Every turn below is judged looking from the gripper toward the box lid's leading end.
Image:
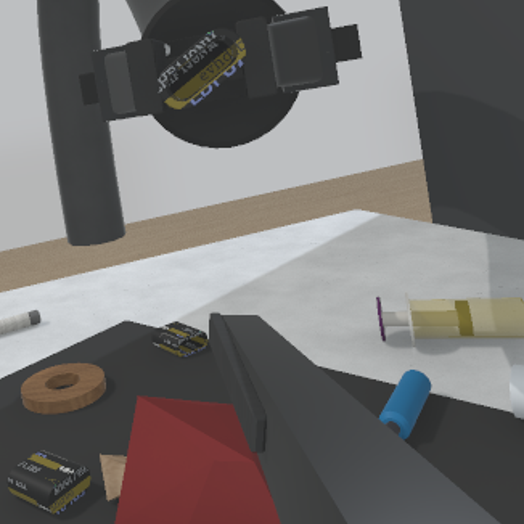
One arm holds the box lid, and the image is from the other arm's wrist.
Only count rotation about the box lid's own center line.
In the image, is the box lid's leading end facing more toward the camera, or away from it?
toward
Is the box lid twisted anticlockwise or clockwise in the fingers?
clockwise
